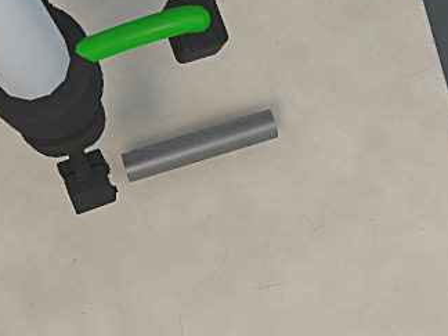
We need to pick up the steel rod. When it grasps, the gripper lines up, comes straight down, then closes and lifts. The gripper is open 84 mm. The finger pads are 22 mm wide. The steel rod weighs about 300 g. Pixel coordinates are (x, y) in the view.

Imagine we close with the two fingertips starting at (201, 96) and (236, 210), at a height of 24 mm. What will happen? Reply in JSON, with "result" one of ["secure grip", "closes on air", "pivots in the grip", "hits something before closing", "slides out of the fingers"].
{"result": "closes on air"}
